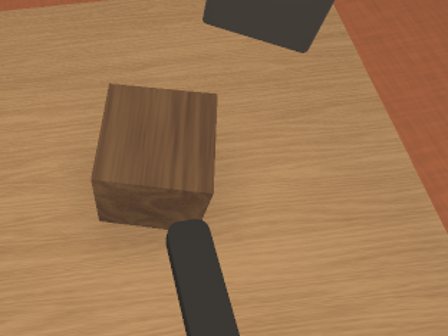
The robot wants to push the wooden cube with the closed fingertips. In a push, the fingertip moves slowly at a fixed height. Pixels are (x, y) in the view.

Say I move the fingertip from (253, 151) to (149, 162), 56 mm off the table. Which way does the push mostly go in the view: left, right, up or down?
left

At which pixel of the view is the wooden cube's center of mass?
(154, 161)

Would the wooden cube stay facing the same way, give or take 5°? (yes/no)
no
